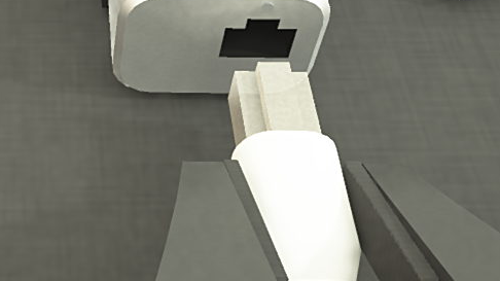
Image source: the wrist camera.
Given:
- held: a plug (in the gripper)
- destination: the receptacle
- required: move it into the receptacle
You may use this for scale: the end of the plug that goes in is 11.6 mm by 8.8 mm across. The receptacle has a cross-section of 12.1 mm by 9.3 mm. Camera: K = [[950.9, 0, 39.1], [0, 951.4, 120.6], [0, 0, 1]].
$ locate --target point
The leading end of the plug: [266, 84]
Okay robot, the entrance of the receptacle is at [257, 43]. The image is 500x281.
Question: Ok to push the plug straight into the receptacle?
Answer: Yes. It's lined up and straight, so slide it straight in.
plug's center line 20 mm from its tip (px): [286, 183]
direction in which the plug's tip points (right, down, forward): [0.00, -0.77, 0.64]
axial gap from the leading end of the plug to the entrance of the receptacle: 9.3 mm
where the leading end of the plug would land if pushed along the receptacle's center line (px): [258, 43]
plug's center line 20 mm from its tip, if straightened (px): [286, 183]
